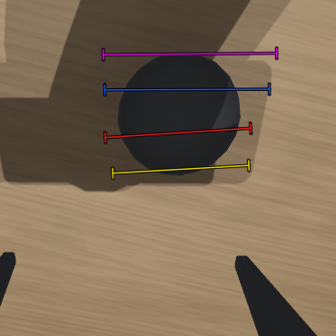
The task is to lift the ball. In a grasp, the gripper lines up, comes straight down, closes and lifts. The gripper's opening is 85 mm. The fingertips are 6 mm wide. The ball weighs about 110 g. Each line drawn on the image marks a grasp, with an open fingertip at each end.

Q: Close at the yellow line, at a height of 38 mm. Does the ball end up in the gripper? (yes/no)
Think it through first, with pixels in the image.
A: Open fingertips: [112, 173] and [248, 165]
Way in: clear.
The fingers overlap it by 14 mm from their tips.
They only catch its edge, so the first finger pushes it aside.
Answer: no
